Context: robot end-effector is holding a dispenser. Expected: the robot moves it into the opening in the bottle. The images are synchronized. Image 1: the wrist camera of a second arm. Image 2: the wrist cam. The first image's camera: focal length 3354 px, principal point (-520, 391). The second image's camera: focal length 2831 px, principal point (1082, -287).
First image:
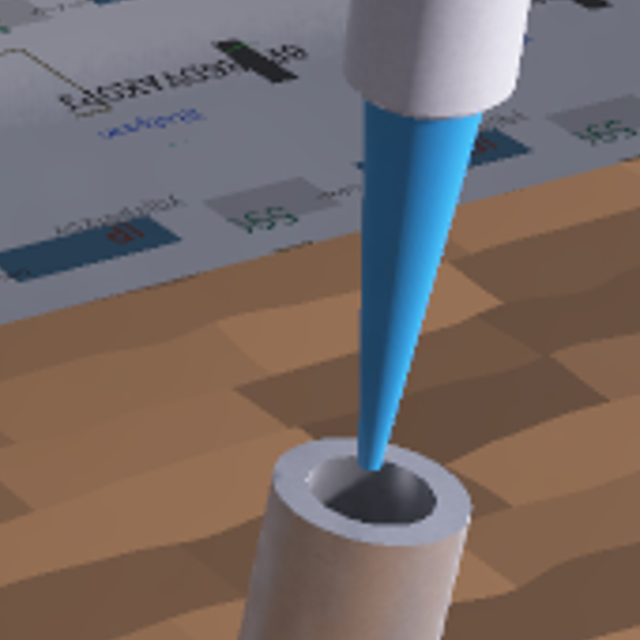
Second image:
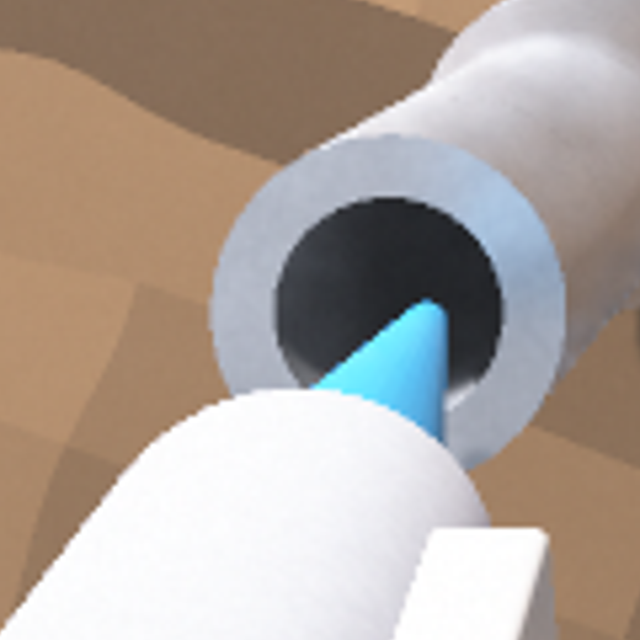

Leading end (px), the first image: (369, 464)
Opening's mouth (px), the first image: (371, 490)
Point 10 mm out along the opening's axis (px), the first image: (391, 406)
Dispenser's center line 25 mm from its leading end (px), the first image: (400, 254)
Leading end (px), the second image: (426, 323)
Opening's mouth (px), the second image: (388, 312)
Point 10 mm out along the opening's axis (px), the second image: (341, 352)
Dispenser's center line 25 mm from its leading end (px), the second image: (363, 449)
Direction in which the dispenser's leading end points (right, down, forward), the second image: [-0.12, -0.01, 0.99]
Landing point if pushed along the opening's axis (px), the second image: (446, 304)
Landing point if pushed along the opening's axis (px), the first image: (360, 504)
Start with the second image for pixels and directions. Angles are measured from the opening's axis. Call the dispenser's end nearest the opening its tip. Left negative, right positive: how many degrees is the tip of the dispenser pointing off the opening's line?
-7°
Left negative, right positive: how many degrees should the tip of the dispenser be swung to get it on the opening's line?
7°
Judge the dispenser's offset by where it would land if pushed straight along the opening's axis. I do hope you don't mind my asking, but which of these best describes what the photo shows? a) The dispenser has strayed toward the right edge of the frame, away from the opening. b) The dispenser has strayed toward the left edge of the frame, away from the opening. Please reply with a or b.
a
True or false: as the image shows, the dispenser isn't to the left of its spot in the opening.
True
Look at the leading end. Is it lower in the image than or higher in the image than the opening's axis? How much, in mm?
0.4 mm higher
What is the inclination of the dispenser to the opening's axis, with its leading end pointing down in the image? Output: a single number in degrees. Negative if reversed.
-1
